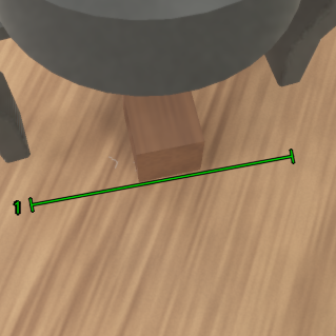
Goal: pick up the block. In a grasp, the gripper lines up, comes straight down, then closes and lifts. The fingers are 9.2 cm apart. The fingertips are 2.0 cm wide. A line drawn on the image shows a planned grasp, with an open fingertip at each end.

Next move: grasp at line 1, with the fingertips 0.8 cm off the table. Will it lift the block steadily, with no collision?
Yes
